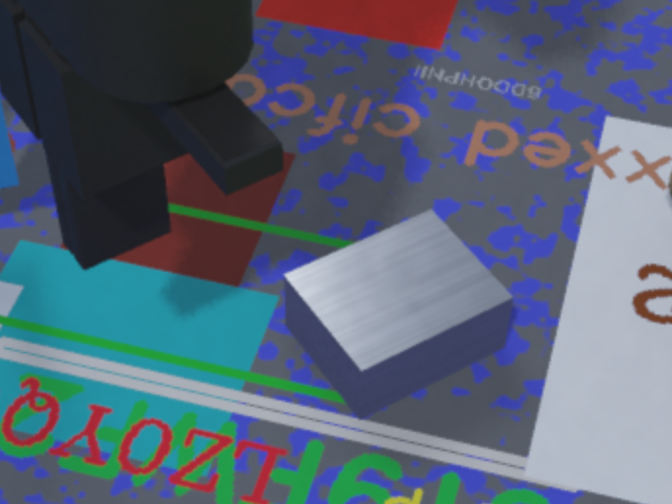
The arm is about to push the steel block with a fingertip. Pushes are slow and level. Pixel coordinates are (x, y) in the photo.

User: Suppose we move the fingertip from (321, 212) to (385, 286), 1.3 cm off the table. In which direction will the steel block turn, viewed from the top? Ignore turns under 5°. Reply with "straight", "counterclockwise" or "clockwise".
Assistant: straight
